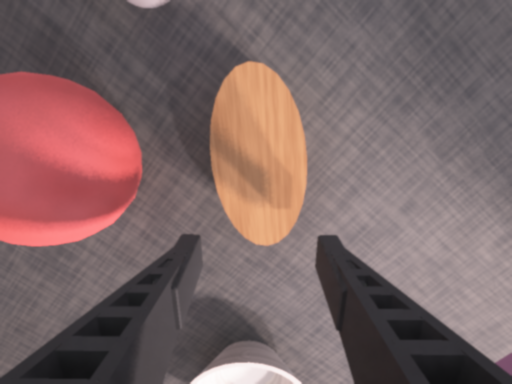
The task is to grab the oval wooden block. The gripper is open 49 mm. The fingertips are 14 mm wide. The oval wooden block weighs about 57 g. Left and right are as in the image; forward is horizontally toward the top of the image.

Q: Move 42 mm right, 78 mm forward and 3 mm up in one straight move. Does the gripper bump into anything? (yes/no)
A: no

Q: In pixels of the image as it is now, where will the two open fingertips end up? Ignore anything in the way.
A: [315, 46] and [470, 45]

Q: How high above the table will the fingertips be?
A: 56 mm
